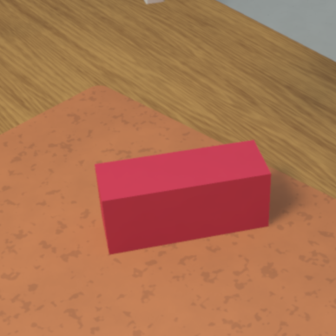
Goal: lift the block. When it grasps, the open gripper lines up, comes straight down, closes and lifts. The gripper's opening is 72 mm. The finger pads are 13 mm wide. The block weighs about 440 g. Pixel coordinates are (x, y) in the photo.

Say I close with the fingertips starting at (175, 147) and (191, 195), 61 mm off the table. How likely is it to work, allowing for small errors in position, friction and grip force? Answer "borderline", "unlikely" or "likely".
borderline
